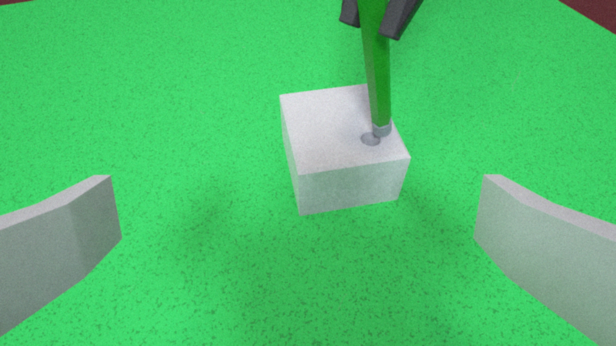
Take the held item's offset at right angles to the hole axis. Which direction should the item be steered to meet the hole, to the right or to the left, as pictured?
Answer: It should be steered to the left.

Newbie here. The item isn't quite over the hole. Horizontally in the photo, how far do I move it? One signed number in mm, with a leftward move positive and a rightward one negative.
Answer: +4.7 mm

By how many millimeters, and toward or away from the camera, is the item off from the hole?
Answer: 3.5 mm away from the camera.

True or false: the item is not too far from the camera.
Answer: False

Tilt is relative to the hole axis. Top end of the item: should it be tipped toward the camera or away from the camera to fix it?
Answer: away

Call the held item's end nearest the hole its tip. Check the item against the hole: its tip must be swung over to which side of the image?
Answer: Left

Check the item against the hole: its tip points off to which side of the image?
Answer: Right

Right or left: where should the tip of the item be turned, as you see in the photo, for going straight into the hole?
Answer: left
